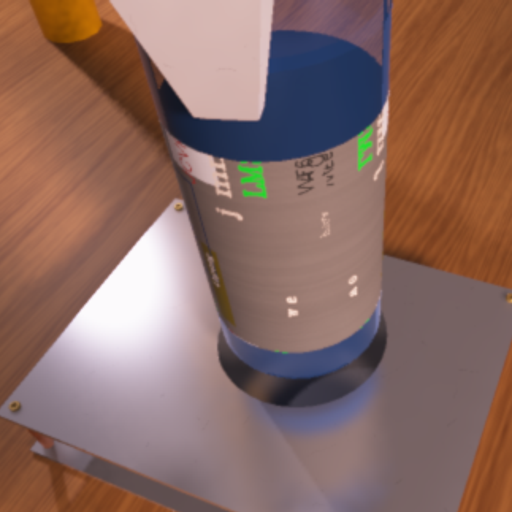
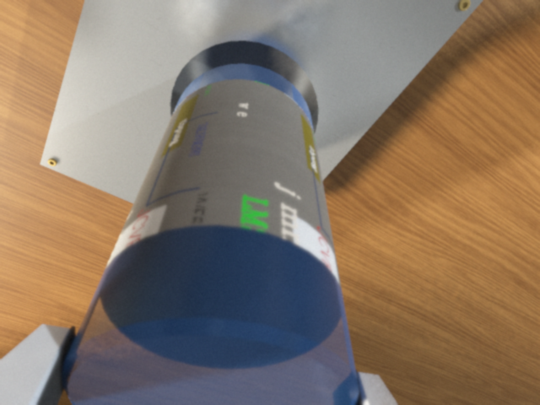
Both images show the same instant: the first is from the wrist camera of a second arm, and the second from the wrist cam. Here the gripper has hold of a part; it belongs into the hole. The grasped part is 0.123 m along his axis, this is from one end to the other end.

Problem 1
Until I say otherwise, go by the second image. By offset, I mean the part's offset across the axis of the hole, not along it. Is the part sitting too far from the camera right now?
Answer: Yes
